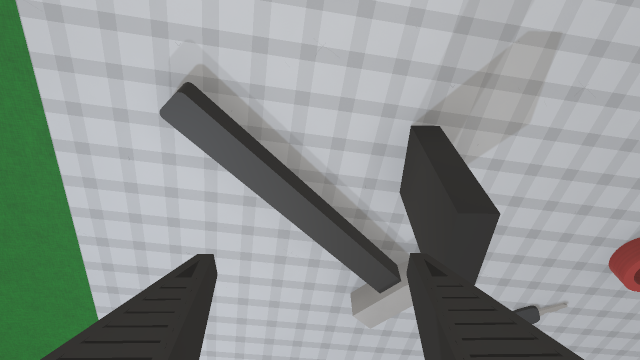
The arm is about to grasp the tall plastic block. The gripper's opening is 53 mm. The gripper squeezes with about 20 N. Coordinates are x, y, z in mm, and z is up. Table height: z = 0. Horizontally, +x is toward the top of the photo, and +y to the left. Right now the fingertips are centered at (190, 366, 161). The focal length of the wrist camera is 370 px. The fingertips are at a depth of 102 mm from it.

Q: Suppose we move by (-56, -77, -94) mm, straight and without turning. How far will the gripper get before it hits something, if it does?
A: About 89 mm
